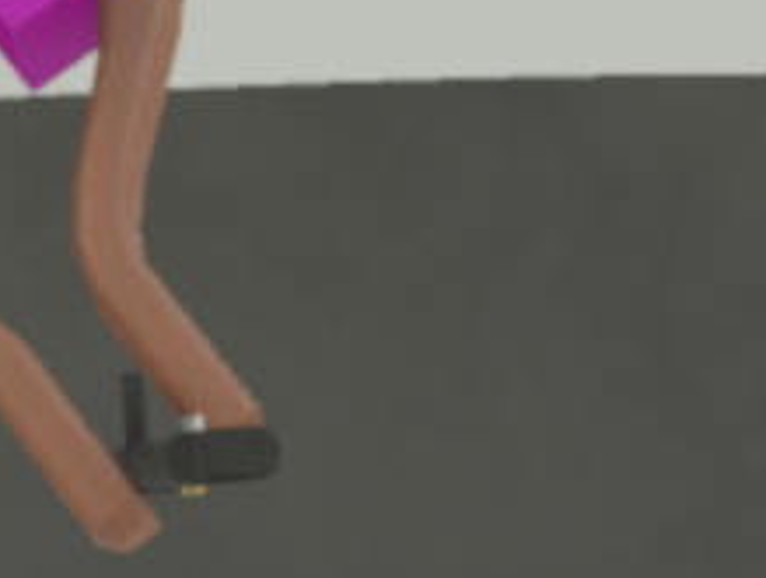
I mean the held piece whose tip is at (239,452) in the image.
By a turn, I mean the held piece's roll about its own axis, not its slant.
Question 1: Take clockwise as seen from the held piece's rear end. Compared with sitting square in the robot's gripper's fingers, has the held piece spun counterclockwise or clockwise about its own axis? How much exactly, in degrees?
Counterclockwise, 32°

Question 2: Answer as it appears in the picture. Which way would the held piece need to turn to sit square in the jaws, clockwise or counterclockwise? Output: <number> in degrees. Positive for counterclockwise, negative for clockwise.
32

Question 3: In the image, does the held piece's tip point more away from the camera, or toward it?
Toward

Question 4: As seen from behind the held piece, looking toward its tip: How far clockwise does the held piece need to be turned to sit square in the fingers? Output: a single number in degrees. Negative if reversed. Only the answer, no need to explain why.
32
